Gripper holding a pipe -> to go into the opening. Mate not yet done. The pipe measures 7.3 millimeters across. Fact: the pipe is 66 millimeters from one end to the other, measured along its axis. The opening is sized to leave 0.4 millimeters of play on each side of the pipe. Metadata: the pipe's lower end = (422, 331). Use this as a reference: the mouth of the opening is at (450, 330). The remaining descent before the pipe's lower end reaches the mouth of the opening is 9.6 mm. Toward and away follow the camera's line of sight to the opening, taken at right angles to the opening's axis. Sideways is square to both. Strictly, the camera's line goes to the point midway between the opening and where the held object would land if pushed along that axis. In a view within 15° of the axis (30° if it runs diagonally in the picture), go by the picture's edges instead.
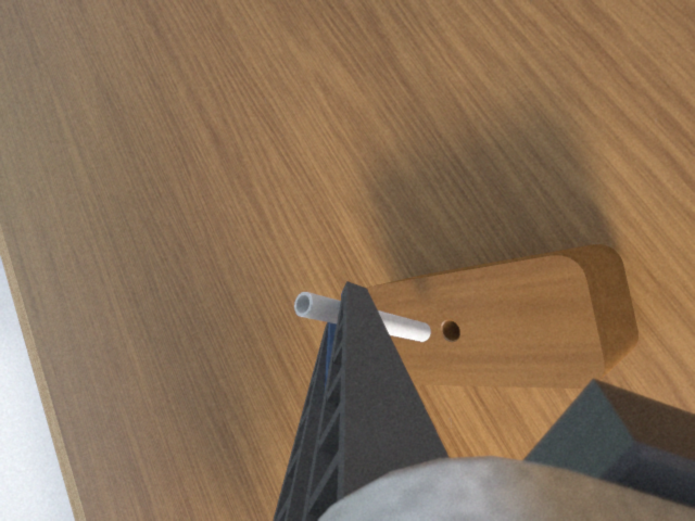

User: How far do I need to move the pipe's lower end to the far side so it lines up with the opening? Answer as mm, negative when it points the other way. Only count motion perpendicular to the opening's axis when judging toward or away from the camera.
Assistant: -6
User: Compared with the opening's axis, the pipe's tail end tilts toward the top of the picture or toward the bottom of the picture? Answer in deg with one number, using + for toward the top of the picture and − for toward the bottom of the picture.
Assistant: 17
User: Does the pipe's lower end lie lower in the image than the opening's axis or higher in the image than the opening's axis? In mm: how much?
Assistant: Higher, 4 mm
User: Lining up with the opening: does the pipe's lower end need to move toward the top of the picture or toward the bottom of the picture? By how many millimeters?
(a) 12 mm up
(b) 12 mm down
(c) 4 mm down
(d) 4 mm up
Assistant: c
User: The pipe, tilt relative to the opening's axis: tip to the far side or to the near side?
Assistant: Far side
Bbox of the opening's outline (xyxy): [441, 320, 459, 340]
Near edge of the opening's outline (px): (458, 327)
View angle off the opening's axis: 35 degrees
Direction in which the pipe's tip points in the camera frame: [0.63, 0.23, 0.74]
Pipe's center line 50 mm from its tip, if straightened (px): (330, 366)
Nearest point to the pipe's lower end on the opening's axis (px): (436, 336)
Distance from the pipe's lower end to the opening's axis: 7 mm
